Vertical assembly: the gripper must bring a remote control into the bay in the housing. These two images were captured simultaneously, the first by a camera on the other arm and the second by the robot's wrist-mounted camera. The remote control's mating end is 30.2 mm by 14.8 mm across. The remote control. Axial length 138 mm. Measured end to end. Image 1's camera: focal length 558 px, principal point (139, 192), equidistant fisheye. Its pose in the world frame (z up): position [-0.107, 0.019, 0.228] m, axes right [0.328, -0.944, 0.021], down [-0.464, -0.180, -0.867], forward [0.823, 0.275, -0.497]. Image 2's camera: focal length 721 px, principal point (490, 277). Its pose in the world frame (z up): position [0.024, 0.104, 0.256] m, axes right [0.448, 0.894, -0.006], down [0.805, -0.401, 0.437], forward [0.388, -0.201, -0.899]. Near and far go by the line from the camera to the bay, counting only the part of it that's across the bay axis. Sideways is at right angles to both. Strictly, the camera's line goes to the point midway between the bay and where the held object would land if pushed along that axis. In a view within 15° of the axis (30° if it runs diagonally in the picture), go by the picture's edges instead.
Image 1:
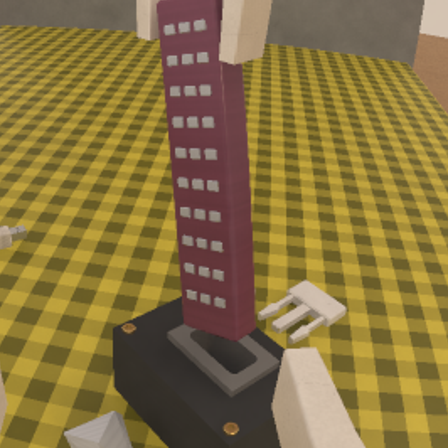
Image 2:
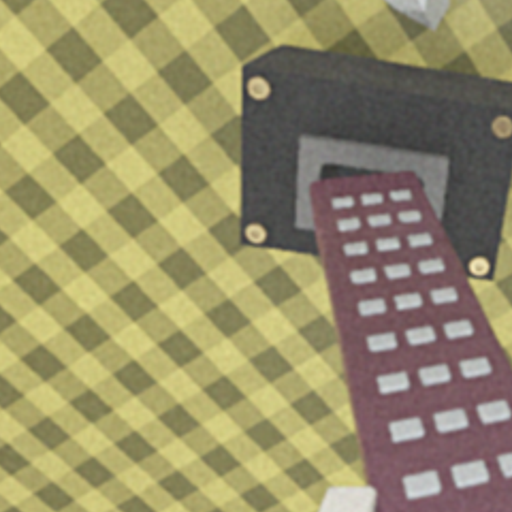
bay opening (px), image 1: (223, 347)
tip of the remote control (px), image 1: (219, 328)
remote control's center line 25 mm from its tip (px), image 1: (216, 274)
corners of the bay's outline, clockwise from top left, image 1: (187, 334), (213, 320), (260, 359), (233, 375)
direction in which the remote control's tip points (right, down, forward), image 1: [0.10, 0.97, 0.21]
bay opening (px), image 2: (370, 194)
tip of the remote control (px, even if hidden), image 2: (364, 196)
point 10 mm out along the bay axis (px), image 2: (365, 206)
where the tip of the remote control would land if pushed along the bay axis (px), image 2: (372, 181)
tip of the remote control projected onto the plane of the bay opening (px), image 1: (215, 350)
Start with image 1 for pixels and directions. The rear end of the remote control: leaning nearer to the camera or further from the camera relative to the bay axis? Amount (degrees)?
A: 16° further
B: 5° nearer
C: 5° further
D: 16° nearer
A
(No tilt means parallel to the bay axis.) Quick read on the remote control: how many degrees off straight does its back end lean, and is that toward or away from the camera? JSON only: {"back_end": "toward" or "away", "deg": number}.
{"back_end": "away", "deg": 16}
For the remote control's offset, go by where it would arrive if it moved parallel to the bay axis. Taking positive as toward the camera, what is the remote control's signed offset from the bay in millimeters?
+3.2 mm
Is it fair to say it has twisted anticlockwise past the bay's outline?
Yes
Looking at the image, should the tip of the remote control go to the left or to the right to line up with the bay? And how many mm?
right, 3.0 mm
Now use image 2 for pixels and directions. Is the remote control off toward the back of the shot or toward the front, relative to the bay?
Toward the front
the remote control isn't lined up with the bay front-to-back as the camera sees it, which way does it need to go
back, away from the camera
